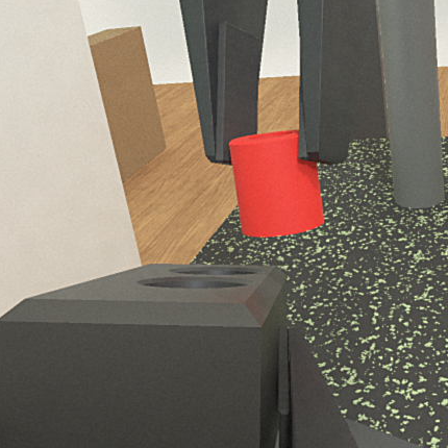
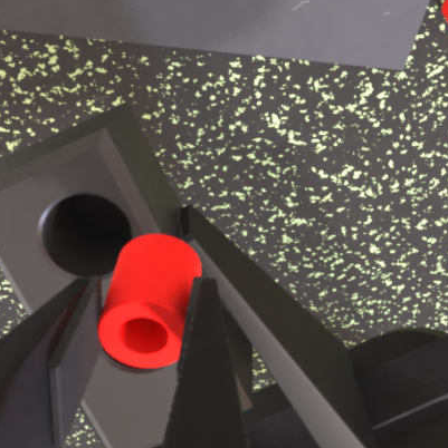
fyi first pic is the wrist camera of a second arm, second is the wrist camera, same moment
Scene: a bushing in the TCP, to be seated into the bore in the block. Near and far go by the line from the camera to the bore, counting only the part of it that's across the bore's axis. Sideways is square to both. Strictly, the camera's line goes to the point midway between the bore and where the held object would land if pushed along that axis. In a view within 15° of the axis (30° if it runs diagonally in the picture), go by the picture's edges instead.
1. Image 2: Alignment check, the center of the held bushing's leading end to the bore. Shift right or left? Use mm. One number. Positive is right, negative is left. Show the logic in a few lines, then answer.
Leading end at (159, 267), bore at (86, 237)
Gap along the axis ≈ 9.2 mm
Pushed straight in, it lands at (165, 247)
Its miss has a component of 76.6 px right
Scale that way ≈ 5.08 px/mm
Offset = 76.6 / 5.08 = 15.1 mm
Answer: -15.1
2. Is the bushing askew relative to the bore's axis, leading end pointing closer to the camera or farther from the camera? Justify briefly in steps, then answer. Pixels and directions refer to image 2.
Leading end at (159, 267)
10 mm back along its center line: (150, 305)
If it were straight, that would be at (151, 293)
The difference has a component of 12.9 px farther from the camera
At about 5.33 px/mm, that's 12.9 / 5.33 = 2.4 mm
Its back end leans asin(2.4 / 10) = 14° that way, so its leading end points closer to the camera
Answer: Closer
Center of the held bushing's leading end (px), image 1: (282, 225)
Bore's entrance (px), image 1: (217, 270)
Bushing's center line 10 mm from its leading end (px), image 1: (275, 172)
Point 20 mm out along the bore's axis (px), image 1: (219, 170)
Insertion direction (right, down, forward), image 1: [-0.01, 1.00, -0.09]
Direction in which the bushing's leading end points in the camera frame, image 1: [0.13, 0.98, 0.12]
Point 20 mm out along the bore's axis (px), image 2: (58, 284)
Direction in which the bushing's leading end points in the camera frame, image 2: [0.03, -0.46, 0.89]
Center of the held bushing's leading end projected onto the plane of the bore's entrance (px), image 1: (282, 275)
